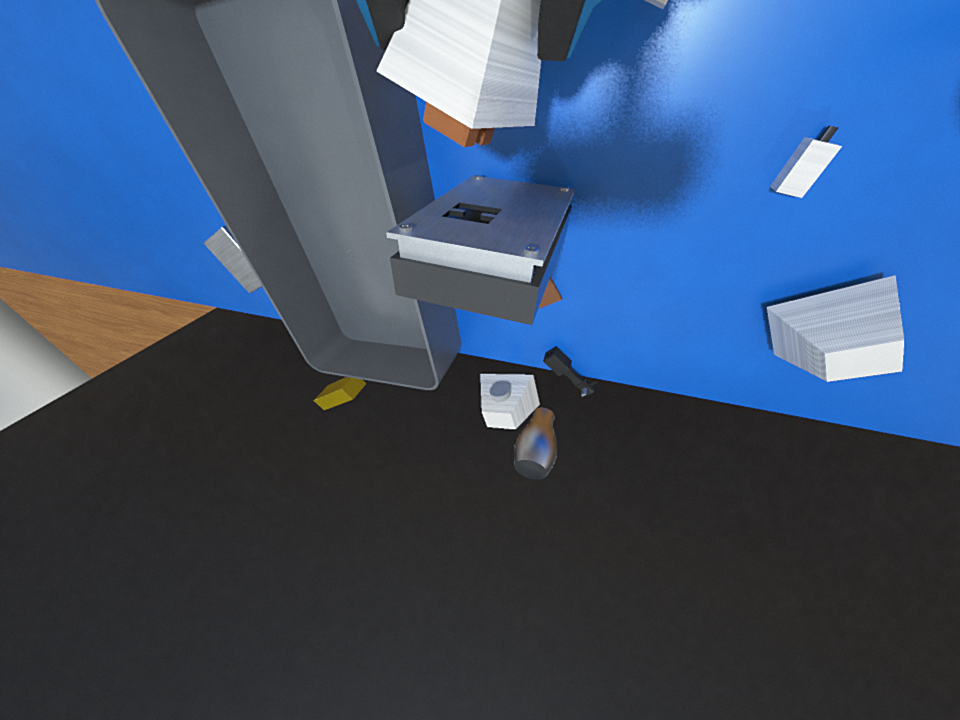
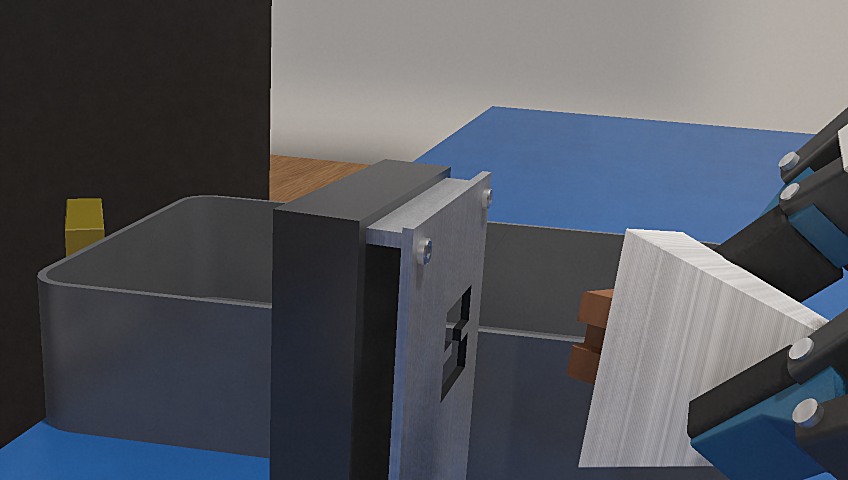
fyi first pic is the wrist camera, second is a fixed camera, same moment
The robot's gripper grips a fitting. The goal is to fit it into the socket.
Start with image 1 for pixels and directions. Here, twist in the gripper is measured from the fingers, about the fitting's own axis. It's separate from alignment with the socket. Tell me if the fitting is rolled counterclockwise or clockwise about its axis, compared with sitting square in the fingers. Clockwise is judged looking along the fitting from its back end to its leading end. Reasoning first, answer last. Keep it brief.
Across its leading end, its midline runs from (438, 122) to (476, 145)
Square in the fingers, that would run from (434, 124) to (480, 143)
So it's rolled about 31° clockwise
So: Clockwise
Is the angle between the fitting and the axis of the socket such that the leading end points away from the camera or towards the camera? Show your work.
If it were straight, the fitting would be seen about 83° from end-on
It's seen about 76° from end-on
Its back end leans 83 - 76 = 7° towards the camera, so its leading end points away from the camera
So: Away
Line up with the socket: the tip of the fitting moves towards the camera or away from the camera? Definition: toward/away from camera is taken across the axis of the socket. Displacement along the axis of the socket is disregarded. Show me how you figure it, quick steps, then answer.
Image 1: leading end at (457, 134), socket at (472, 212)
Image 2: leading end at (590, 329), socket at (456, 341)
Let g be the gap along the axis, d the offset away from image 1's camera, and s the offset to the right in image 1
s ≈ -6.5 mm
In image 1 it looks 27.1 mm out along the axis: 0.95 g + 0.31 d + 0.01 s = 27.1
In image 2 it looks -7.8 mm across the axis (down is positive): 0.73 d + 0.68 s = -7.8
Solving: g = 30.1 mm, d = -4.6 mm
So: Away
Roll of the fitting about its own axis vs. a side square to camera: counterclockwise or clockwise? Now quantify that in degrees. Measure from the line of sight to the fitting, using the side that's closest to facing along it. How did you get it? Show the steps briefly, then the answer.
Across its leading end, its midline runs from (438, 122) to (476, 145)
Square to the camera, that would run from (434, 124) to (480, 143)
So it's rolled about 30° clockwise
So: 30° clockwise
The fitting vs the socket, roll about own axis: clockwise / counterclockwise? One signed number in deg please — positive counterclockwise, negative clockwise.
-12
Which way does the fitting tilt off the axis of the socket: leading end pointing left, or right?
Left
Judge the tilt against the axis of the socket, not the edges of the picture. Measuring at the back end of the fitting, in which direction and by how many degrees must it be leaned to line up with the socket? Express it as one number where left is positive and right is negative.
+17°
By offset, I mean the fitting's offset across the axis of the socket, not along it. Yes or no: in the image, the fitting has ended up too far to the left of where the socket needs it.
Yes
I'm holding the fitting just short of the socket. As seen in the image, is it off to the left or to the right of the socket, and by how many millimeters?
To the left, 6.5 mm
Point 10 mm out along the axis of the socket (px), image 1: (473, 188)
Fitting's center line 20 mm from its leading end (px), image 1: (474, 68)
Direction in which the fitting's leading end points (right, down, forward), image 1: [-0.34, 0.63, 0.70]
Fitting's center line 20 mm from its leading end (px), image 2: (676, 353)
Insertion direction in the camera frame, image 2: [-0.95, -0.14, 0.27]
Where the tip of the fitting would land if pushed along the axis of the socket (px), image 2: (463, 309)
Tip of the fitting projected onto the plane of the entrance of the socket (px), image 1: (458, 215)
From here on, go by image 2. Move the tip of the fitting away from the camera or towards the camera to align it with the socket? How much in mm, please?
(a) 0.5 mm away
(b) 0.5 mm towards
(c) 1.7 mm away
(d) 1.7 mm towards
d
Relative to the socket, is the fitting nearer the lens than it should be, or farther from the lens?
Farther
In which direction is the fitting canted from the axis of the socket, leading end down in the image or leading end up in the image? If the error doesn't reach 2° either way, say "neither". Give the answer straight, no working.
Up
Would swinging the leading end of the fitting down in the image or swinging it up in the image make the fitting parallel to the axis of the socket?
Down
